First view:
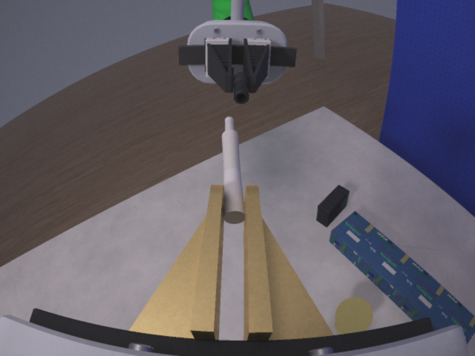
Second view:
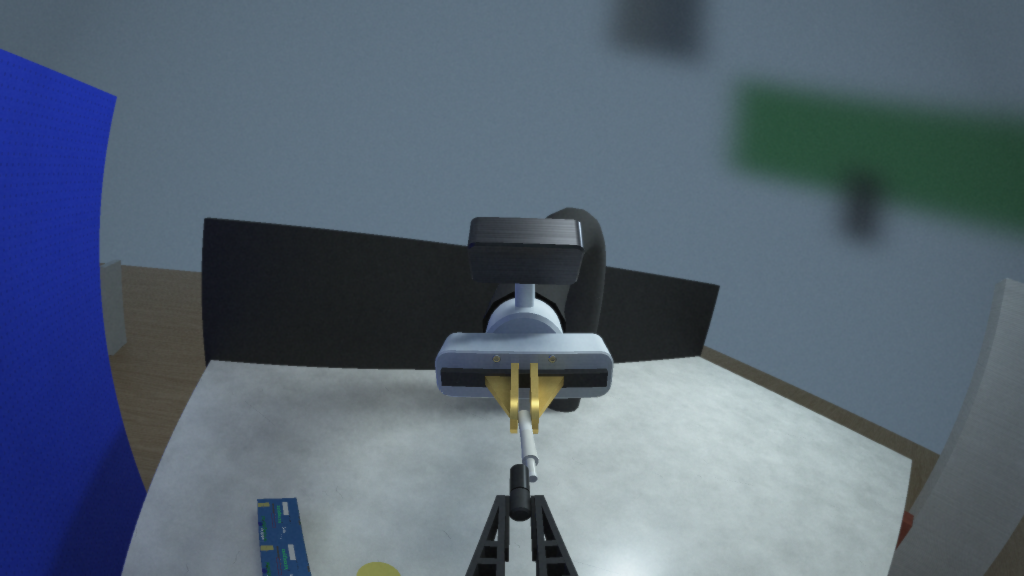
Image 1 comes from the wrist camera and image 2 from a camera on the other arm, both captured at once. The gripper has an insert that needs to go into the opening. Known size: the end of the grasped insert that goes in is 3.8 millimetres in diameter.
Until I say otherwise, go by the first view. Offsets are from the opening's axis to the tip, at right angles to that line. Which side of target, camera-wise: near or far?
Far.
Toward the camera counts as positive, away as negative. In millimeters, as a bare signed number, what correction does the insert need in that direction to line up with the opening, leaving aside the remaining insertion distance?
8.5
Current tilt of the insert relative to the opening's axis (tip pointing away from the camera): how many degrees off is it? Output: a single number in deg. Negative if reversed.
-2
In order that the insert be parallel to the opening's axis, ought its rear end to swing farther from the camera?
No
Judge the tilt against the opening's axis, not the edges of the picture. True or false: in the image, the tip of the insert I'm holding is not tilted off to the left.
False
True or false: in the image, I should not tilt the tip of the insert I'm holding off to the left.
True
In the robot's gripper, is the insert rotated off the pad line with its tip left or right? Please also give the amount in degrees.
4° left
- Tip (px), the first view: (229, 119)
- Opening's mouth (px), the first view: (241, 98)
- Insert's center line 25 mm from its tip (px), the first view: (231, 156)
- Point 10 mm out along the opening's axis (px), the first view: (242, 108)
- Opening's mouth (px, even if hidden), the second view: (519, 470)
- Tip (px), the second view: (532, 479)
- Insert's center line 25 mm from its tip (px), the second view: (528, 445)
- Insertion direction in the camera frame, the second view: [0.00, 0.20, -0.98]
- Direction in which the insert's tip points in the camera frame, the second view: [0.04, 0.16, -0.99]
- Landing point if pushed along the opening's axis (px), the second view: (533, 487)
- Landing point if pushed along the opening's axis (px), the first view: (229, 114)
